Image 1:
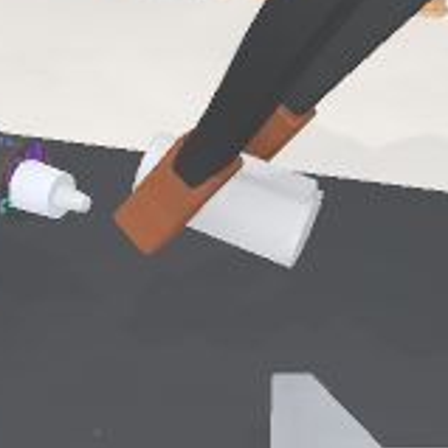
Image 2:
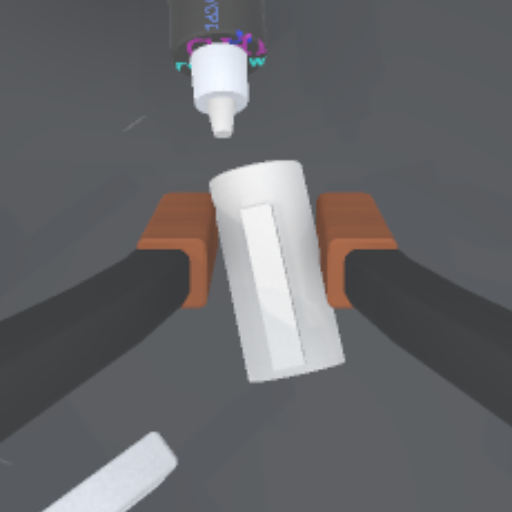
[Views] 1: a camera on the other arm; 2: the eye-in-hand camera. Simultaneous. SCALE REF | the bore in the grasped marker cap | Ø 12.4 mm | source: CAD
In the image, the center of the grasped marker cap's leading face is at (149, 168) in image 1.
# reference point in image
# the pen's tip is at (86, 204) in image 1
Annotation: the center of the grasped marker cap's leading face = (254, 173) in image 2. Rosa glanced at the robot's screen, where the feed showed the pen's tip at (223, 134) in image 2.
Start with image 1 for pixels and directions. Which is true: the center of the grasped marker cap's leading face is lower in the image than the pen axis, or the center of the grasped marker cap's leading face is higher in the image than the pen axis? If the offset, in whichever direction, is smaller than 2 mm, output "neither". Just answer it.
Higher
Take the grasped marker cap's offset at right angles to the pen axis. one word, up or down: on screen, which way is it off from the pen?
up
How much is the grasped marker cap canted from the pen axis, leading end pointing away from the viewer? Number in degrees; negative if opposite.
-13
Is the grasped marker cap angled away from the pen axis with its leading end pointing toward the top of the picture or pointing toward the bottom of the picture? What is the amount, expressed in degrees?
Up, 4 deg
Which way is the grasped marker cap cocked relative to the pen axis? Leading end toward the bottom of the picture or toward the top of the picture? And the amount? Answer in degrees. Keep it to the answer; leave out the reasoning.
Up, 4 deg
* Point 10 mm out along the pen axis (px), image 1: (126, 217)
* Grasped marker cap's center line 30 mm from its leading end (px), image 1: (290, 223)
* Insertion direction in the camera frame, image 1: [-0.82, -0.30, 0.49]
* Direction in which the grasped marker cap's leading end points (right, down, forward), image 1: [-0.88, -0.38, 0.28]
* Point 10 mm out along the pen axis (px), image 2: (225, 184)
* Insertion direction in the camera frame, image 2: [-0.07, -0.94, 0.34]
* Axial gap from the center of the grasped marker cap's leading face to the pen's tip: 0.0122 m
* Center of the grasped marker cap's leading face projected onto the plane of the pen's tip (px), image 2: (250, 109)
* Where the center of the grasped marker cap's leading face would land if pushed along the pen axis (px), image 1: (100, 153)
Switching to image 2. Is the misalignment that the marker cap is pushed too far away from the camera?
No
